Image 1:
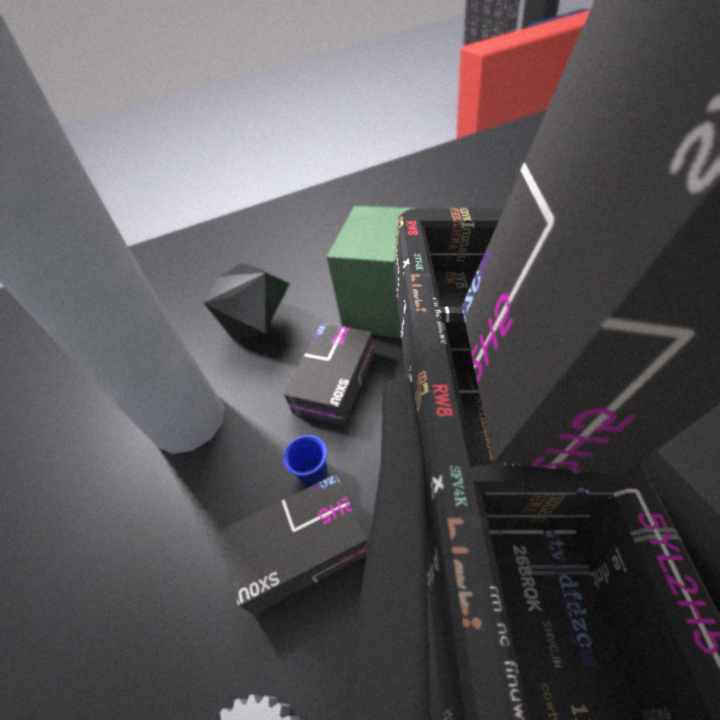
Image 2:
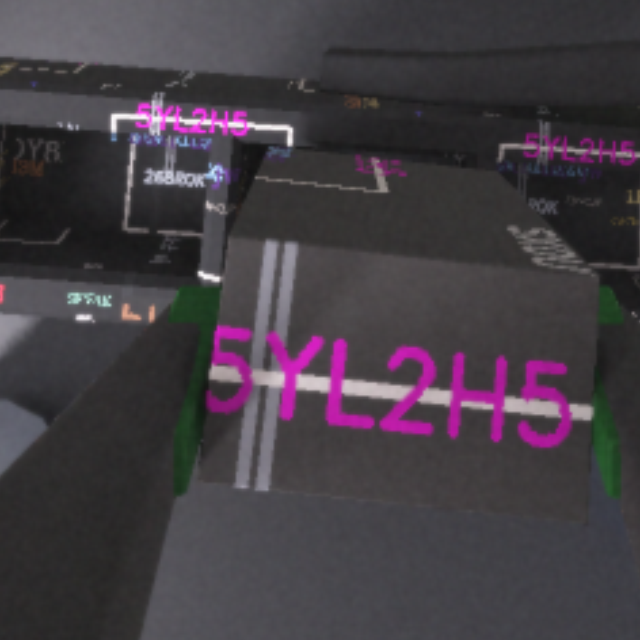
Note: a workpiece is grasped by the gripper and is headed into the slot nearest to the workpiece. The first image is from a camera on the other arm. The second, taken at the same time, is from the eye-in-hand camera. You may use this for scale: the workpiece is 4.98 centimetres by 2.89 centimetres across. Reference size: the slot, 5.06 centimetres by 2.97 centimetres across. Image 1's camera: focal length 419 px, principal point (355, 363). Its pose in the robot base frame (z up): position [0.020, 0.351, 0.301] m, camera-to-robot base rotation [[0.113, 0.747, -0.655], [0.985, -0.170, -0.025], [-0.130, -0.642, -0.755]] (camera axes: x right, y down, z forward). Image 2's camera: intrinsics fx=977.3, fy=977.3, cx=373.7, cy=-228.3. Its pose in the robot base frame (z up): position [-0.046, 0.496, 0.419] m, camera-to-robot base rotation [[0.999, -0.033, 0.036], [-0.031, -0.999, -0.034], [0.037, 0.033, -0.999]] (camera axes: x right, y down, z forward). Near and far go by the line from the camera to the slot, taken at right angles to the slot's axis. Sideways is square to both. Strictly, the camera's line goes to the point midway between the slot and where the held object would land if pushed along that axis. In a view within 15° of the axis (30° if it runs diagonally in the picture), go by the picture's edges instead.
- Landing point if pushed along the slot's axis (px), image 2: (375, 219)
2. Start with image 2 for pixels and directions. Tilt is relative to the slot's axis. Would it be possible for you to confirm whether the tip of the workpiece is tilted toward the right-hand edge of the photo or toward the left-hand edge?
It is tilted toward the left-hand edge.
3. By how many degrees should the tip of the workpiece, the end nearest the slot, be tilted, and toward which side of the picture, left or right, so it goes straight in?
2° to the right
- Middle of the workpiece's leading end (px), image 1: (530, 379)
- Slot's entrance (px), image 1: (513, 378)
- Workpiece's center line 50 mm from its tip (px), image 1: (667, 188)
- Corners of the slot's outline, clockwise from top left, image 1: (445, 317), (540, 317), (604, 461), (477, 461)
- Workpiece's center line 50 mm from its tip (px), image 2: (389, 297)
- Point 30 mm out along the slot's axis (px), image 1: (551, 290)
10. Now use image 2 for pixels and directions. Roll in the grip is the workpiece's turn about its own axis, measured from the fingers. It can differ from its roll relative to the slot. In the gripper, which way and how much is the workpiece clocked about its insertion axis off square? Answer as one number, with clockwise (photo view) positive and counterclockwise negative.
6°
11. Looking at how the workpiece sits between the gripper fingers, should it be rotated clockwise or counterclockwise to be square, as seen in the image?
Counterclockwise
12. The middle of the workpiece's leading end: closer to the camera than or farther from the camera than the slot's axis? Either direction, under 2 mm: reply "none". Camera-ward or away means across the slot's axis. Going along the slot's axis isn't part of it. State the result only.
none
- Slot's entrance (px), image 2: (349, 222)
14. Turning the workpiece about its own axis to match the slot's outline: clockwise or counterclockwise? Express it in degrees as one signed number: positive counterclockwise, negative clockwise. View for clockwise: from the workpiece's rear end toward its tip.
2
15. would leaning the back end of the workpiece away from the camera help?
yes
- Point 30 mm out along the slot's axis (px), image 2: (347, 278)
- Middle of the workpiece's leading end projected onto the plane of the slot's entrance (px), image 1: (522, 395)
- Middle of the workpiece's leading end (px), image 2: (376, 230)
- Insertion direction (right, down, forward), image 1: [0.00, 0.67, 0.74]
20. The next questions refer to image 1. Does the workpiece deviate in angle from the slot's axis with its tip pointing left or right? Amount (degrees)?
Left, 7°
